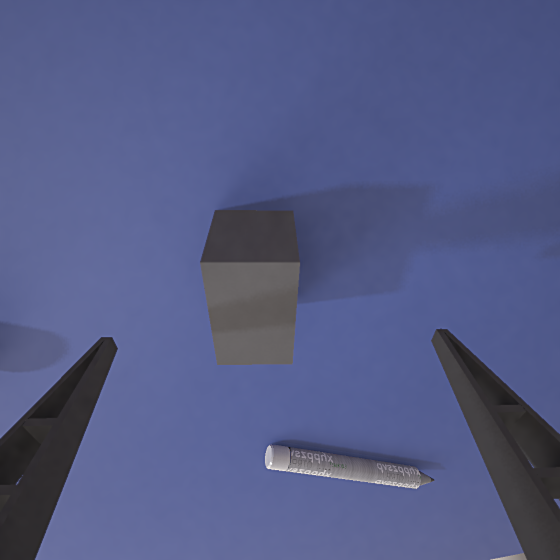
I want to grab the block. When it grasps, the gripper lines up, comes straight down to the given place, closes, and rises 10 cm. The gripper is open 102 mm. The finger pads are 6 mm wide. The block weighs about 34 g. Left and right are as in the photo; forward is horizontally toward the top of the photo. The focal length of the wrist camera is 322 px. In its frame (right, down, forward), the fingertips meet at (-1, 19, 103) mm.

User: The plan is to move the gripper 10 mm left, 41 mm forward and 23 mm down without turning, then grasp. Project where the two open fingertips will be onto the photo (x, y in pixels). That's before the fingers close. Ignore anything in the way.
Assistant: (65, 189) and (412, 183)

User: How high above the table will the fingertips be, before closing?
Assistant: 11 mm

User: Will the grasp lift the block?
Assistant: No
